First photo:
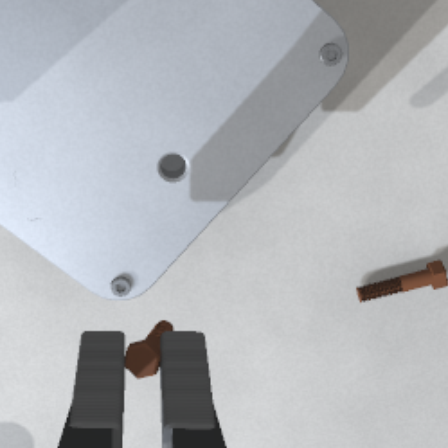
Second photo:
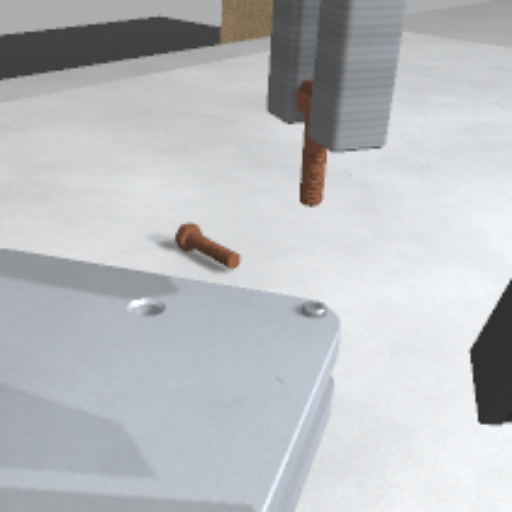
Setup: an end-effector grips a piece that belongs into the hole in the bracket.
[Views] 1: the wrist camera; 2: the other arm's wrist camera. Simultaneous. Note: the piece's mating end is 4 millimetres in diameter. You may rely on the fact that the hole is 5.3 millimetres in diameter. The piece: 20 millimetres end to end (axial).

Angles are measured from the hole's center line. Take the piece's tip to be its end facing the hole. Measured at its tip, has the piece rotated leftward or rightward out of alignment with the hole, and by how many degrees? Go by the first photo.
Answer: Rightward, 13°
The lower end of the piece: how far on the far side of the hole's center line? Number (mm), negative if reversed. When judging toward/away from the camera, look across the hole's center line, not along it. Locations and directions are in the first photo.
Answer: 28
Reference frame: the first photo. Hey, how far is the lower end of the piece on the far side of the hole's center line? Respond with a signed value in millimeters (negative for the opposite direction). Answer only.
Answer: 28
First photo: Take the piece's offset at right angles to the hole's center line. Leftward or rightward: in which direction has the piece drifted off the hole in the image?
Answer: Leftward
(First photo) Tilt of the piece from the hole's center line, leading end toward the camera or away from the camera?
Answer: Away
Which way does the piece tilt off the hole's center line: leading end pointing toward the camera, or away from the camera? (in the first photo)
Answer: Away
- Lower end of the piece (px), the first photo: (164, 329)
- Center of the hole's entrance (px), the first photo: (173, 167)
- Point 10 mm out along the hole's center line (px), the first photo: (175, 182)
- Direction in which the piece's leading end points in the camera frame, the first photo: [0.24, -0.23, 0.94]
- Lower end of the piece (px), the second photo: (310, 200)
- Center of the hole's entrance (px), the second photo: (146, 307)
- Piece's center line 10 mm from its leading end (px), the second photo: (315, 147)
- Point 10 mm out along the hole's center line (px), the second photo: (145, 252)
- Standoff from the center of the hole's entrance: 17 mm
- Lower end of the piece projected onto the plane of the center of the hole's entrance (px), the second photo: (302, 290)
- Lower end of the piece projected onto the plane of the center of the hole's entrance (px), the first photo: (161, 294)
